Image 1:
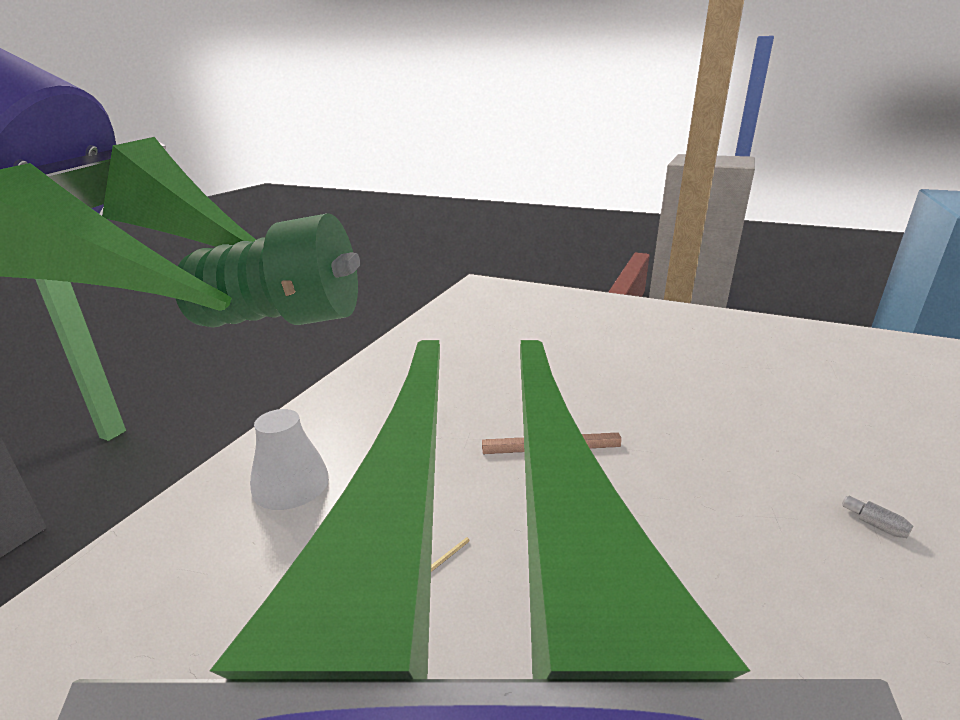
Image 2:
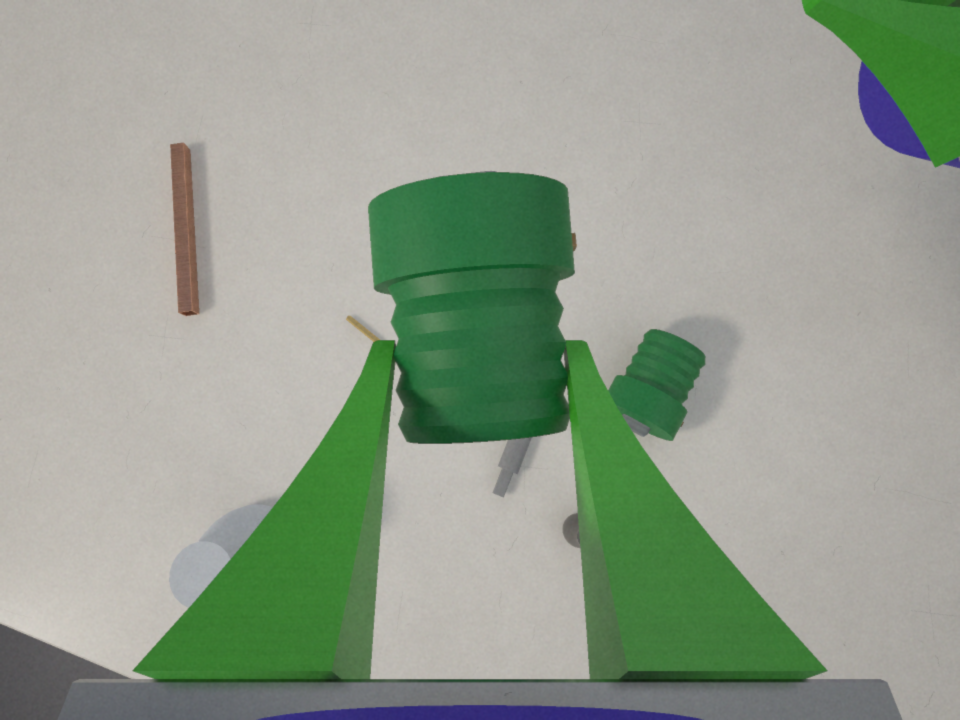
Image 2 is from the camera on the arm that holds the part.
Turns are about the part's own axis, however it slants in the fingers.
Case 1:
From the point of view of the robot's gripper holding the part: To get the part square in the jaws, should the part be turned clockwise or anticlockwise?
Clockwise

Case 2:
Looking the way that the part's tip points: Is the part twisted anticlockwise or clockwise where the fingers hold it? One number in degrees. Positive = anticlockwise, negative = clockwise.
+5

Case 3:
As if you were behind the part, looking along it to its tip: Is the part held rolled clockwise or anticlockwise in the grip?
Anticlockwise
